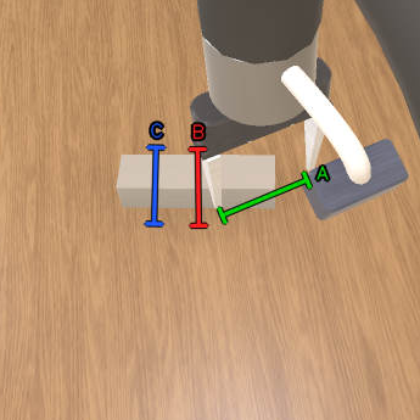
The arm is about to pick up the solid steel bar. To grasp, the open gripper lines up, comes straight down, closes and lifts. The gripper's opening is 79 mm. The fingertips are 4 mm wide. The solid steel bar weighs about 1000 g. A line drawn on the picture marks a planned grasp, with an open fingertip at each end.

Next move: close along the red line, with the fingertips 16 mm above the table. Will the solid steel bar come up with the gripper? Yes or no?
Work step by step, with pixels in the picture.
Open fingertips: (197, 149) and (198, 225)
Way in: clear.
The fingers overlap it by 14 mm from their tips.
Width at the pads: 35 mm
Once gripped, the pads press on it head-on.
Weight: about 1000 g
Center of mass: (198, 181), 0 mm horizontally from the middle of where it's gripped
The pads can hold that.
Answer: Yes
